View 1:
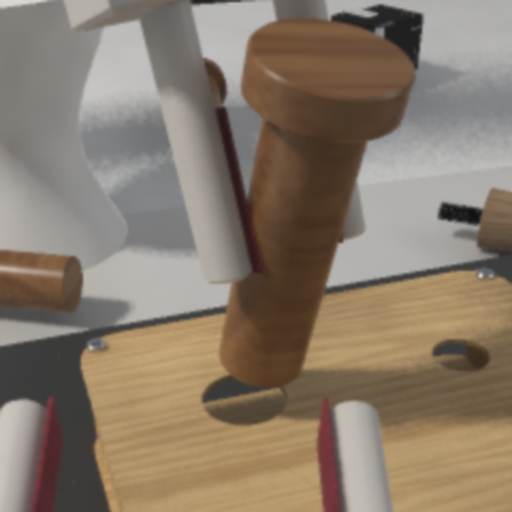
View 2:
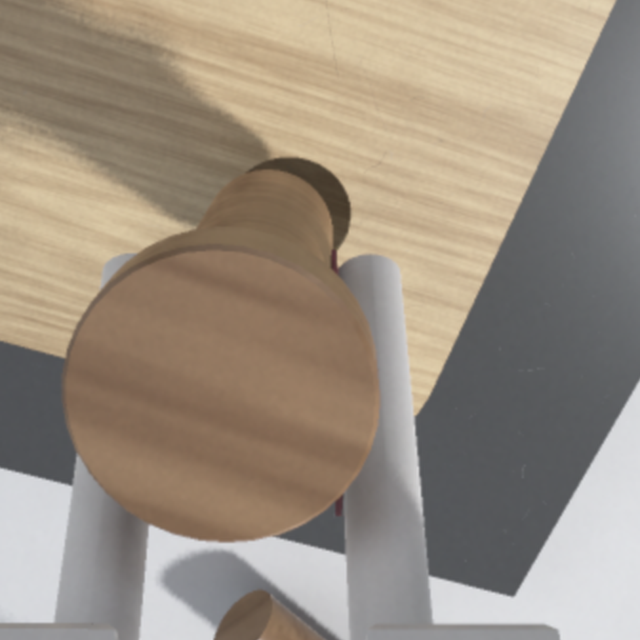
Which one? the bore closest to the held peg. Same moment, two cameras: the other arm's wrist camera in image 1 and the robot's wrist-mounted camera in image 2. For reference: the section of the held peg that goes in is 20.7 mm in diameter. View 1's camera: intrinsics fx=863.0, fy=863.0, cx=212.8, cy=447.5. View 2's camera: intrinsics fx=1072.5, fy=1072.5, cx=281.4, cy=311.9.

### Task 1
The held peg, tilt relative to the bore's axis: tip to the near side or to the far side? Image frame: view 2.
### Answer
Far side
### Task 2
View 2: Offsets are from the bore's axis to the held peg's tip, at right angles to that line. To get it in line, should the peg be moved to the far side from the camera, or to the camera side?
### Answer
To the far side from the camera, 2.4 mm.
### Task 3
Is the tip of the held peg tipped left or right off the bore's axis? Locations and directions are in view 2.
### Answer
Right
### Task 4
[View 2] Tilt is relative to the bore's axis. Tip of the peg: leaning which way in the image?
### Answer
Right
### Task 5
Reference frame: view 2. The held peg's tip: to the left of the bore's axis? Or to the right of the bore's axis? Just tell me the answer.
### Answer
Left
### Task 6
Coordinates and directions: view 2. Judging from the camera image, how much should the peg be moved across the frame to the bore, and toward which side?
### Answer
3.4 mm toward the right
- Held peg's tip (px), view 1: [261, 357]
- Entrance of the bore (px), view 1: [244, 398]
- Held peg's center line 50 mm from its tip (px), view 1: [304, 173]
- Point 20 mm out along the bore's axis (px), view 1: [243, 331]
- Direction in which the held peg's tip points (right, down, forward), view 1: [-0.13, 0.65, 0.75]
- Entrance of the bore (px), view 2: [288, 216]
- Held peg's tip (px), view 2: [268, 233]
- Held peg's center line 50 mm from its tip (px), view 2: [241, 327]
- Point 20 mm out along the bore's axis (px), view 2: [290, 267]
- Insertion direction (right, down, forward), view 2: [-0.01, -0.48, 0.88]
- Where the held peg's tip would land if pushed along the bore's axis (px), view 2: [268, 203]
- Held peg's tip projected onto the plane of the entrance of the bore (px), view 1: [260, 398]
